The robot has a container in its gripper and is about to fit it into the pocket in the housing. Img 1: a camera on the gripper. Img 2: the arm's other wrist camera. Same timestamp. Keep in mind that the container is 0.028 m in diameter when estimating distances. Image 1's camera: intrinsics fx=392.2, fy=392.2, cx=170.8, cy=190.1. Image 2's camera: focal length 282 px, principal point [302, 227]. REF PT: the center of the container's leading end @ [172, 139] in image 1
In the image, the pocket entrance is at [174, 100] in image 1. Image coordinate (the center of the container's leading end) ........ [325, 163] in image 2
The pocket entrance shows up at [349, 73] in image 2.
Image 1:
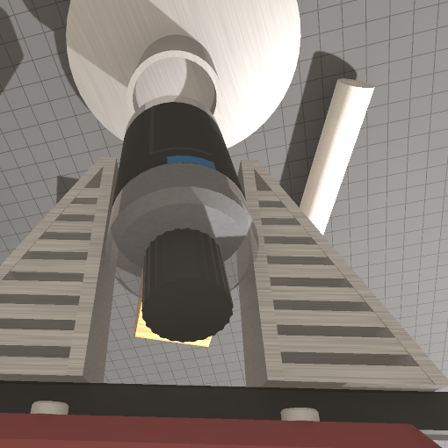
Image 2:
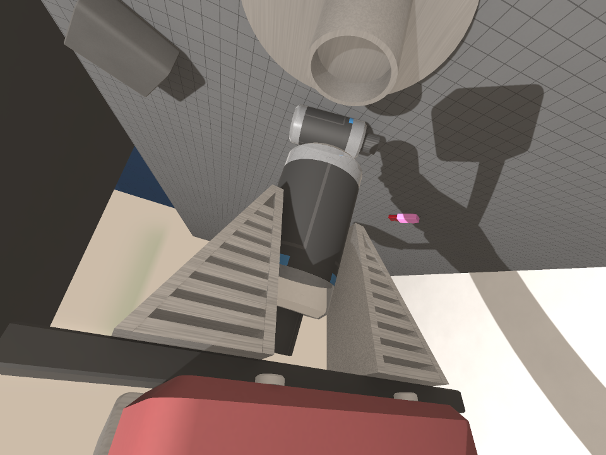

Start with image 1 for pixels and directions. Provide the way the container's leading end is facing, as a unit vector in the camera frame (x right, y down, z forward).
[-0.03, -0.51, 0.86]

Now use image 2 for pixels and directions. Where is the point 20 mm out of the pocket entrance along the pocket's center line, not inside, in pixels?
[339, 114]

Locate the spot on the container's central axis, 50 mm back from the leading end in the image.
[285, 297]

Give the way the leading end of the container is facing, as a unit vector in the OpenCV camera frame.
[0.28, -0.91, 0.31]

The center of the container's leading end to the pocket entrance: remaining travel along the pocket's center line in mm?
41.6 mm

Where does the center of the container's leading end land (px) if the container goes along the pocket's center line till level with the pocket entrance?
[349, 73]

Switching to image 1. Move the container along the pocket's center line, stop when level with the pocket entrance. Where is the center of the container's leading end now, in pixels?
[174, 99]

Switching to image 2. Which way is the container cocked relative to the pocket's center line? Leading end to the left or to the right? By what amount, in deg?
Right, 1.9°

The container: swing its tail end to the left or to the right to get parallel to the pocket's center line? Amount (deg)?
Right, 1.9°

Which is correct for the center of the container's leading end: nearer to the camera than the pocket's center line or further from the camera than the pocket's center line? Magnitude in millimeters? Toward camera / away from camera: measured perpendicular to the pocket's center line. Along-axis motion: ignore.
Further, 0.3 mm

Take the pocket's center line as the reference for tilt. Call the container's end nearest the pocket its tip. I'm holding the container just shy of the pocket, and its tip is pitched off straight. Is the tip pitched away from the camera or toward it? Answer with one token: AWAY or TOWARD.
AWAY

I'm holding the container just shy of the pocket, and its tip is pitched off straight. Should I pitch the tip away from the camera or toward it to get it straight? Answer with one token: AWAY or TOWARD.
TOWARD
